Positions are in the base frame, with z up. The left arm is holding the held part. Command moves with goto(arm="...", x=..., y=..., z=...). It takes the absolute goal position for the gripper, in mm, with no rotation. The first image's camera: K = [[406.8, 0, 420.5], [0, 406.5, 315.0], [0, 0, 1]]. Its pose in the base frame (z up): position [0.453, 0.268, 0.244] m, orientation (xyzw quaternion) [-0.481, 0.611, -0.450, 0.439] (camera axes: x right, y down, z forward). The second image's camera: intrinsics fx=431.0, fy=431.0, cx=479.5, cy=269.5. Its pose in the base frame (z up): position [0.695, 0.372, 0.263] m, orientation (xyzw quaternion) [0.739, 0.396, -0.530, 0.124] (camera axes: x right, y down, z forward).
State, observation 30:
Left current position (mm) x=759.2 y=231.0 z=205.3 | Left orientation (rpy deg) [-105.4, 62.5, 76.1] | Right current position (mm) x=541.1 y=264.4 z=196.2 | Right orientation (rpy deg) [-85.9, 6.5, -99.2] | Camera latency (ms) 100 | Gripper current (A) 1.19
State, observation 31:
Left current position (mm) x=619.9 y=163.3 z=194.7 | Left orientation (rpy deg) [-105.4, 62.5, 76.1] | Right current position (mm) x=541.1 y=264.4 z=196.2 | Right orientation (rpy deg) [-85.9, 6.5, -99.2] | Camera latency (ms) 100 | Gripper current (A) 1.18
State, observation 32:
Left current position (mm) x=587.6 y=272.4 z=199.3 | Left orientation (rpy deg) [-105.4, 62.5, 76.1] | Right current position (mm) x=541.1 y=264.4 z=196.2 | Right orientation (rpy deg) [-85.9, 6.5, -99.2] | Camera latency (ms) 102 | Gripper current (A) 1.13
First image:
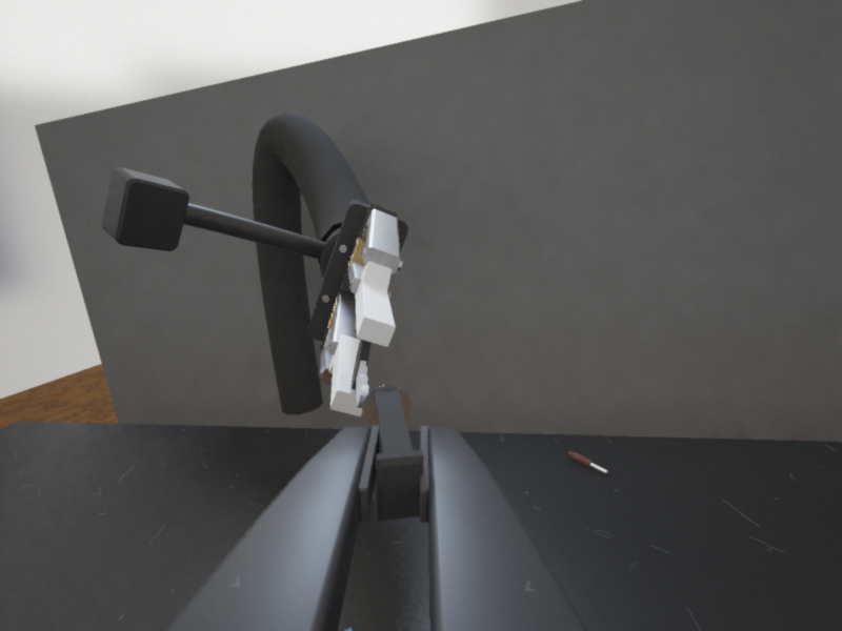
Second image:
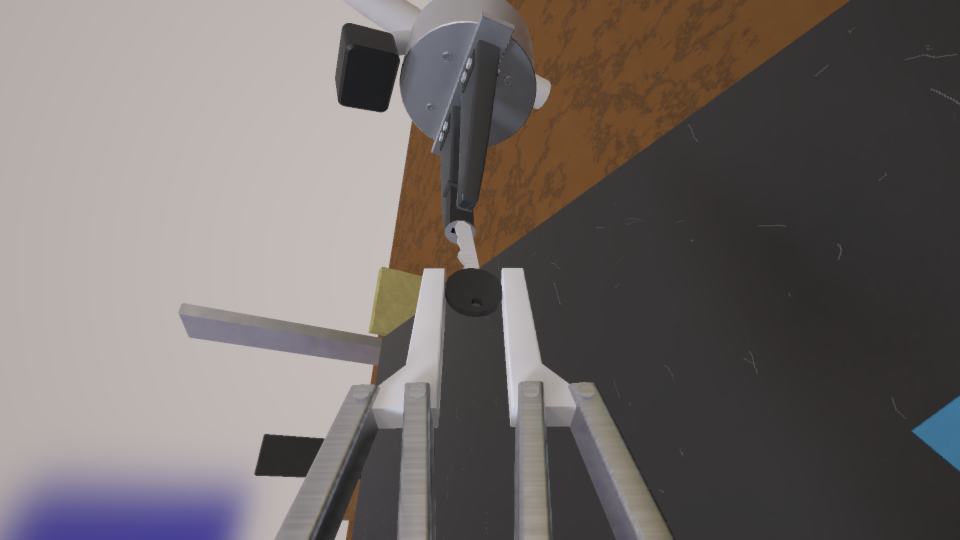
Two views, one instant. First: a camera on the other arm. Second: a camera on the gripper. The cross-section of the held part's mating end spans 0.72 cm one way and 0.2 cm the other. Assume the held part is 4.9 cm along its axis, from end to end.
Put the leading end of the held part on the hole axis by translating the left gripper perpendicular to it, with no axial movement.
goto(arm="left", x=587.8, y=266.4, z=196.7)
